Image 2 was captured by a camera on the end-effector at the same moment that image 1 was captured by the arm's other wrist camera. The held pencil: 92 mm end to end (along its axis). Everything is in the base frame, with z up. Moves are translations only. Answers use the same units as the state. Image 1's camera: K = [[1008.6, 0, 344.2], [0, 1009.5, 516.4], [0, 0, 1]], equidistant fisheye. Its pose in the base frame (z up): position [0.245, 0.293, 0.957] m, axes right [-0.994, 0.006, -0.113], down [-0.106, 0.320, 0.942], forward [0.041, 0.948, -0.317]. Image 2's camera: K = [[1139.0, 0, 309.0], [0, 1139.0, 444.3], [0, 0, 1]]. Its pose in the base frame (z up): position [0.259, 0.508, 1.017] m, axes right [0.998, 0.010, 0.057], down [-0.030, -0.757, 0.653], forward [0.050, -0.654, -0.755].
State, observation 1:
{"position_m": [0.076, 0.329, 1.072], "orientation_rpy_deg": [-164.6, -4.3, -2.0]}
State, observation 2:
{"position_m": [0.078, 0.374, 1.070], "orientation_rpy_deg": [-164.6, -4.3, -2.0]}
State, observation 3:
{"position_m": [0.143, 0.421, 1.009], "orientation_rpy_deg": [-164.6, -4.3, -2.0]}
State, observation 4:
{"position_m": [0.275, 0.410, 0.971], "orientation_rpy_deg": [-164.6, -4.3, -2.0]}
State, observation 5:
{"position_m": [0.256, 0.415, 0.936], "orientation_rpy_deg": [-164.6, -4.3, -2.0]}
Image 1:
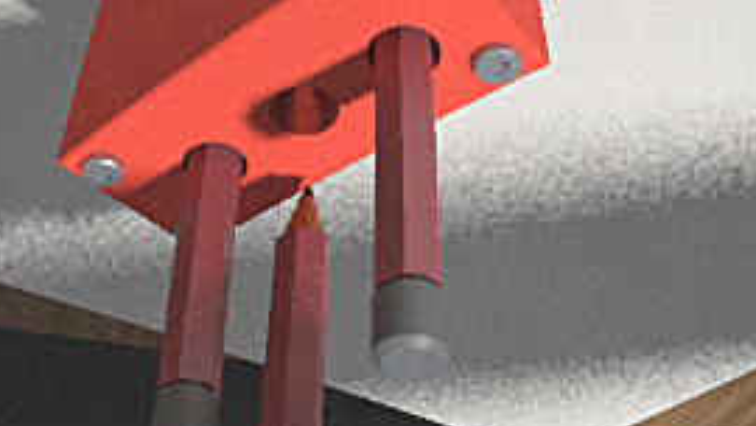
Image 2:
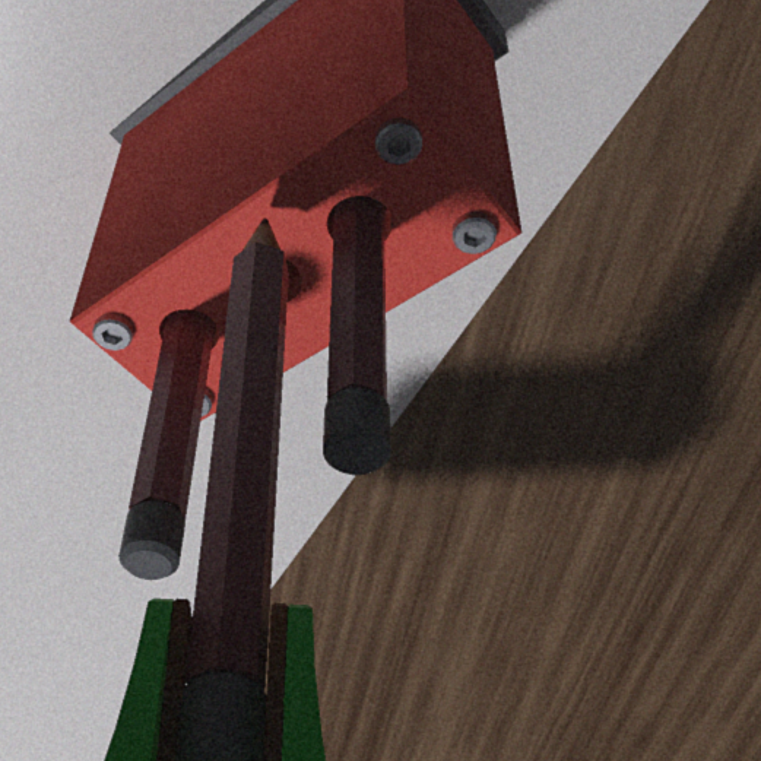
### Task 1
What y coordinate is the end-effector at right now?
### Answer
0.415 m
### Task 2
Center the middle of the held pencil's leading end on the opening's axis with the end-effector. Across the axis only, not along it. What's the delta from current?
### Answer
[0.000, -0.014, -0.001]
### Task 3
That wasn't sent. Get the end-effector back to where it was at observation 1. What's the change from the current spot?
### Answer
[-0.180, -0.086, 0.136]
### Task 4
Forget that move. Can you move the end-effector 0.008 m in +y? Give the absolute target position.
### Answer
[0.256, 0.423, 0.936]
